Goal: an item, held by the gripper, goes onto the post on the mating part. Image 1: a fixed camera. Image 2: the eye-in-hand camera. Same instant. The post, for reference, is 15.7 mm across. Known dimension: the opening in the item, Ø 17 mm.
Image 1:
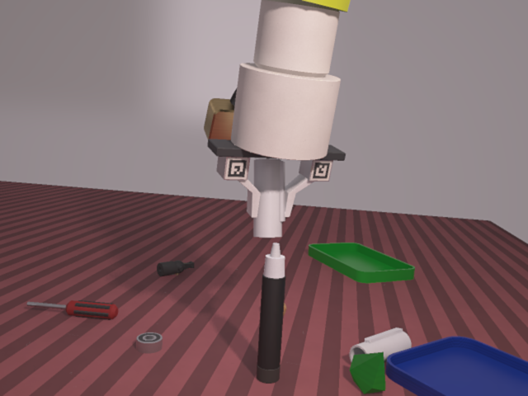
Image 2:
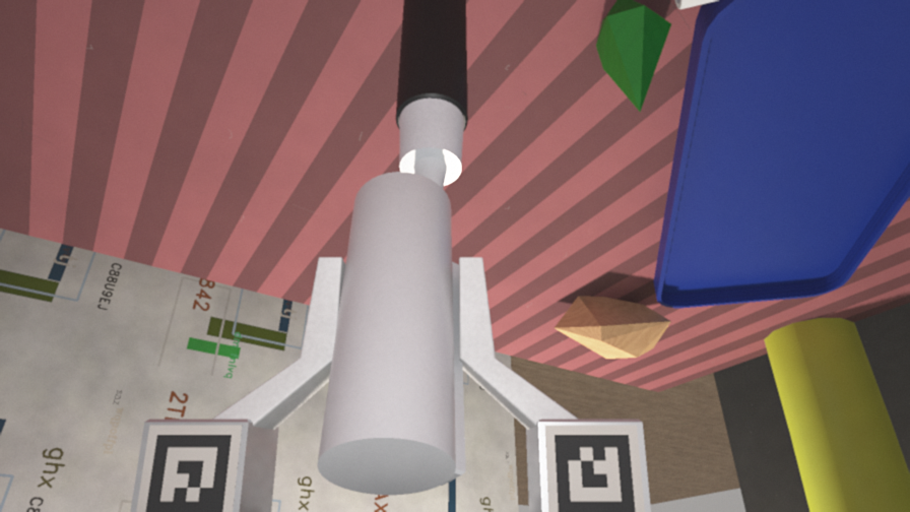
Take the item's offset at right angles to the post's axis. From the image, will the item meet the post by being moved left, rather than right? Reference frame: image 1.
No
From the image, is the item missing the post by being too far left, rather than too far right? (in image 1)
Yes
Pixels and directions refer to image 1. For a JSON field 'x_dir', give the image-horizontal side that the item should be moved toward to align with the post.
right
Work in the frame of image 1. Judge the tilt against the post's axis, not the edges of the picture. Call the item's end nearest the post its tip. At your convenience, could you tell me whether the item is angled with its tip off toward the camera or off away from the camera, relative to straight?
Toward
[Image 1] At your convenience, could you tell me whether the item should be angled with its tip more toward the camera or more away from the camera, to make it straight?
Away
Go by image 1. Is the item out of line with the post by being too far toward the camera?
No
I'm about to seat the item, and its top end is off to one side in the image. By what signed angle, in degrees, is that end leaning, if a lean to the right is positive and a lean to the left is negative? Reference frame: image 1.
-4°
